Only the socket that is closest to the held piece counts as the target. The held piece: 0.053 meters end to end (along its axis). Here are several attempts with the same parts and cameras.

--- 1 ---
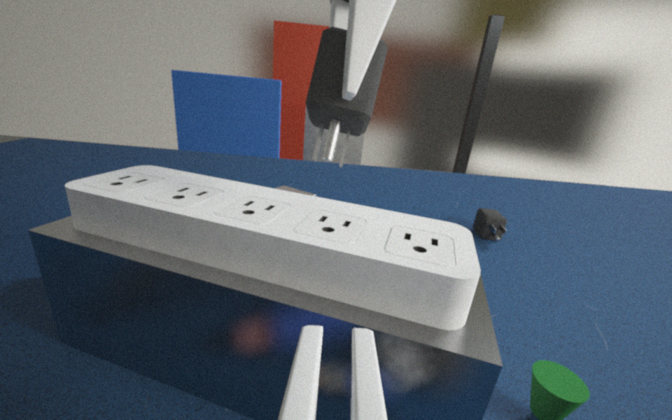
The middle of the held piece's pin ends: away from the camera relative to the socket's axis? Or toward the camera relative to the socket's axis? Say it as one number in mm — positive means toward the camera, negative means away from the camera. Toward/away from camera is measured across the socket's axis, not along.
3

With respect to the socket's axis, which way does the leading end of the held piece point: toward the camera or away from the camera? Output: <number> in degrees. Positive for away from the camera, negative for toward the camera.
-21.9

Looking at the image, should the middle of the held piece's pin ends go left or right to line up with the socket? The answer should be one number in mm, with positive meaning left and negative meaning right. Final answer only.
-5

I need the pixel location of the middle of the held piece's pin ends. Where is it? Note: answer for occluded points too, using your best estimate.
[327, 162]

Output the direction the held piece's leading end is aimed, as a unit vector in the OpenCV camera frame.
[-0.23, 0.97, -0.01]

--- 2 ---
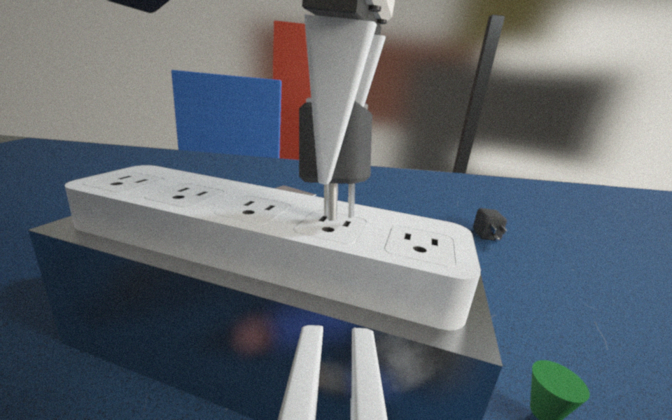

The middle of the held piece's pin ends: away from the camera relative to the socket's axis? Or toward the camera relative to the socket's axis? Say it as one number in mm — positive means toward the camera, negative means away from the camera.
1

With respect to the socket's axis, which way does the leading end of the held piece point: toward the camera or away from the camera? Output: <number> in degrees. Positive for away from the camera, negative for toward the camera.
-12.7

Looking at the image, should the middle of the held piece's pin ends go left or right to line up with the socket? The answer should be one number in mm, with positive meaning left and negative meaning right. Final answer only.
2

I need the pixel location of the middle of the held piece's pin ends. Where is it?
[335, 218]

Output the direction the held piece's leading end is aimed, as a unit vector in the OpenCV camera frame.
[-0.01, 0.99, 0.15]

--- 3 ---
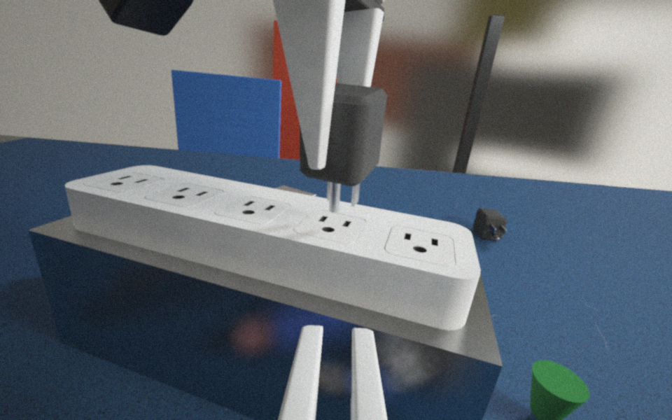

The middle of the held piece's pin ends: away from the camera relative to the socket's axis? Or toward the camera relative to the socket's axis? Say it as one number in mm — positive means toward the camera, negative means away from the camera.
2

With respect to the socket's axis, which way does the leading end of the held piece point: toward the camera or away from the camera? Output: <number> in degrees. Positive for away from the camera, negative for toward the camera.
7.3

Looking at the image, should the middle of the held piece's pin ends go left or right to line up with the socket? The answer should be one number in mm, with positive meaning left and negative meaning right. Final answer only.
2

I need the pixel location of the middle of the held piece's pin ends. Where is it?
[338, 205]

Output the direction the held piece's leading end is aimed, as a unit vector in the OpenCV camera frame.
[-0.05, 0.88, 0.48]

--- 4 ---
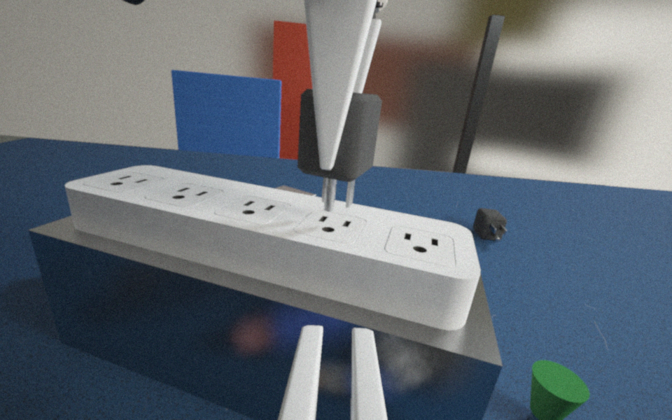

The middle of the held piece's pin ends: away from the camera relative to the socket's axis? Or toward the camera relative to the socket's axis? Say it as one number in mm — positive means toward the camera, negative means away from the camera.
0

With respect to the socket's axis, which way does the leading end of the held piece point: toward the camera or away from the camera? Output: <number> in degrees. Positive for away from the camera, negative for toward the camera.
0.0

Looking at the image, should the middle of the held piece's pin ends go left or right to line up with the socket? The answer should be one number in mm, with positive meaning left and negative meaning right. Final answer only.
0

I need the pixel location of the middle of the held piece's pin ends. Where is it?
[333, 206]

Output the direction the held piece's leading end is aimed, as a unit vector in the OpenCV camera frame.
[-0.09, 0.93, 0.36]

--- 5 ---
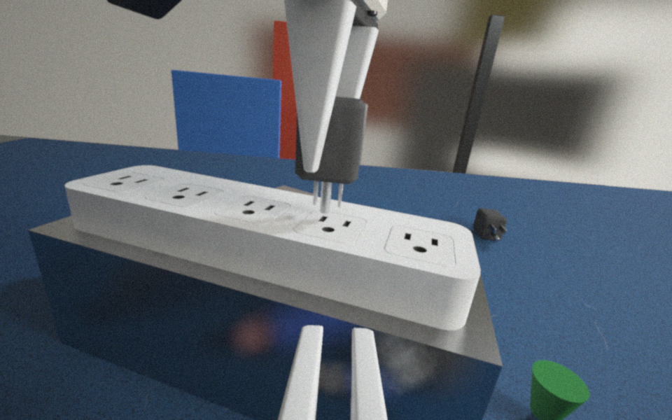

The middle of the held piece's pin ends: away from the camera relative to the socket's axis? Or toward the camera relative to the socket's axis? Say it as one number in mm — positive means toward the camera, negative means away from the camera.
-5

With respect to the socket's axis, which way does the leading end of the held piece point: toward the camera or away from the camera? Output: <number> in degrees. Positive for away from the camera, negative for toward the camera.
0.6

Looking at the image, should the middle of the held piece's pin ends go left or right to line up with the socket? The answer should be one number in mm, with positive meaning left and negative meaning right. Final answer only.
-4

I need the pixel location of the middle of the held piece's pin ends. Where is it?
[326, 208]

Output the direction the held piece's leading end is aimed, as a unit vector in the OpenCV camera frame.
[-0.08, 0.92, 0.37]

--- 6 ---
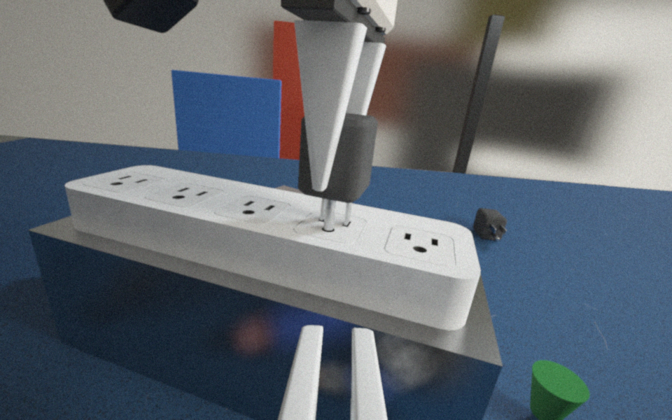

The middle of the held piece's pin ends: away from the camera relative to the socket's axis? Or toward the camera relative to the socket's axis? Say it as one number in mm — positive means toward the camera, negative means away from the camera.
0

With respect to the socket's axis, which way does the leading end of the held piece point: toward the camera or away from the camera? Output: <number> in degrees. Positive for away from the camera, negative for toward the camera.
0.0

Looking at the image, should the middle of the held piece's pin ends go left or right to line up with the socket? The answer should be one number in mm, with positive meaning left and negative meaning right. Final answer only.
0

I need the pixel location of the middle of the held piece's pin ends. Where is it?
[331, 224]

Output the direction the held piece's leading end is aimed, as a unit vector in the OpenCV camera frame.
[-0.09, 0.93, 0.36]

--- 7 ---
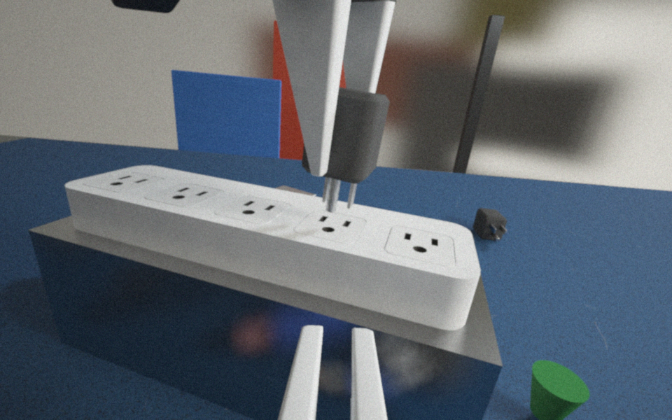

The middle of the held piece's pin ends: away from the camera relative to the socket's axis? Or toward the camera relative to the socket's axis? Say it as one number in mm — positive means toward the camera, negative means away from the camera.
3

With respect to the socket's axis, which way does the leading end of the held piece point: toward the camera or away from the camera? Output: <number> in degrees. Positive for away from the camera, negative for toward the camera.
0.9

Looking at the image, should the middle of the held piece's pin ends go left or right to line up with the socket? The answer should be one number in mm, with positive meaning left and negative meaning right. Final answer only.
0

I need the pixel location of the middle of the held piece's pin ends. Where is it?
[334, 207]

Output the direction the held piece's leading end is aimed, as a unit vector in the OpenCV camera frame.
[-0.15, 0.91, 0.38]
